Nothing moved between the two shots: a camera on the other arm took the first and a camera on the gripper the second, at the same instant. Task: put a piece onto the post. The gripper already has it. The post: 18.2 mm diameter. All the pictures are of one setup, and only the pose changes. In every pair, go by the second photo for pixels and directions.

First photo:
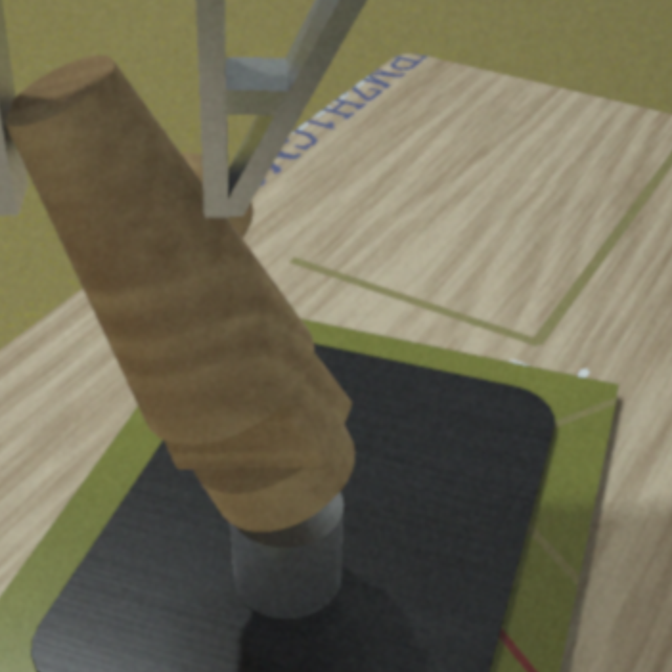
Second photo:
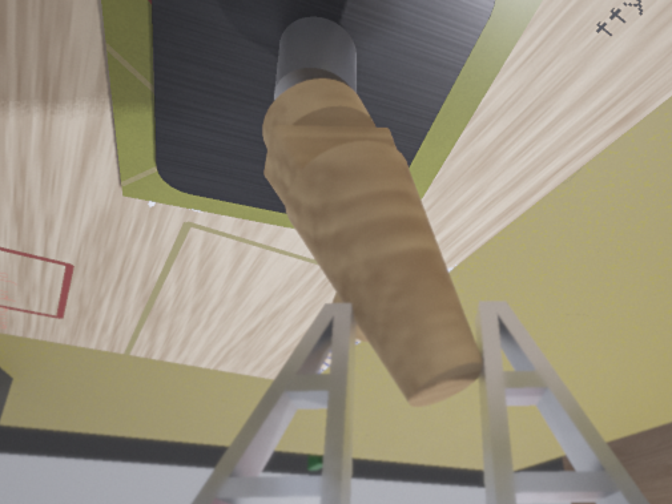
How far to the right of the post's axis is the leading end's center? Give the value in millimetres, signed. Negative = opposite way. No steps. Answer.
0
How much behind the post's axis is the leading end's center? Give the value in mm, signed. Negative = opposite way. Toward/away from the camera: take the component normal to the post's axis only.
0
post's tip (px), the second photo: (315, 103)
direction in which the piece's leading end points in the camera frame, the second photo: [-0.42, -0.81, 0.42]

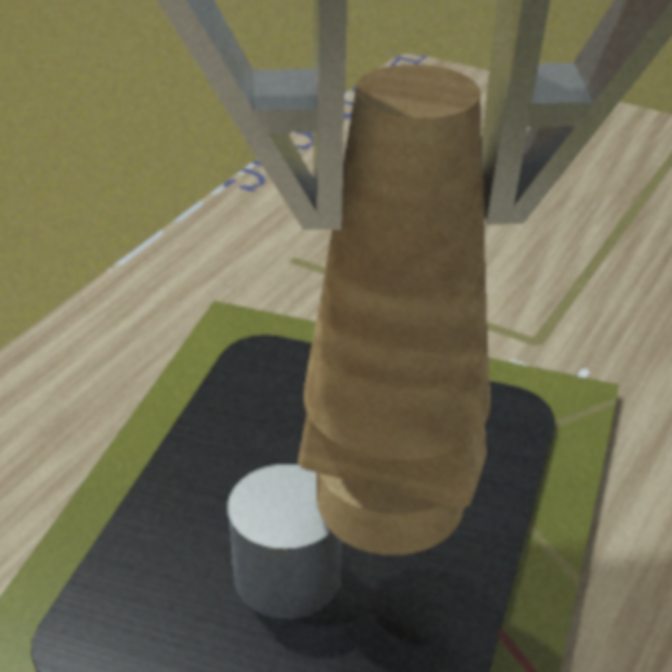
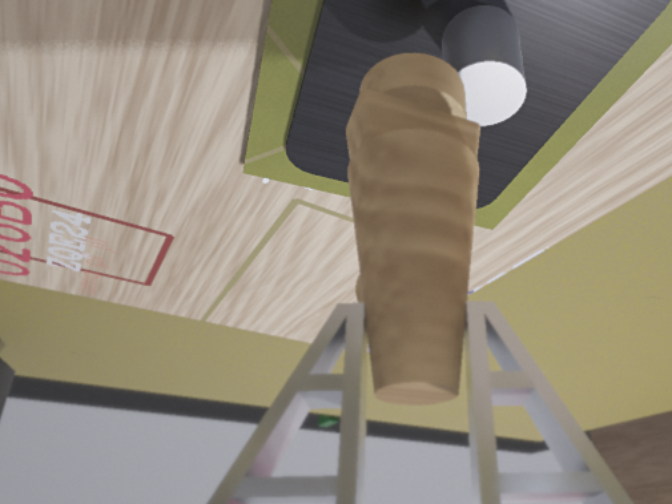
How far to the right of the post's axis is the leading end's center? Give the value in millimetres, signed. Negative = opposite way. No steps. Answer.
-16
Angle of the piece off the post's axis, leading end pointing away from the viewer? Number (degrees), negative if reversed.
0
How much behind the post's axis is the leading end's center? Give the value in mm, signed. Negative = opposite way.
-4
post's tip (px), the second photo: (484, 96)
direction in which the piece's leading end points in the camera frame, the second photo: [-0.02, -0.92, 0.40]
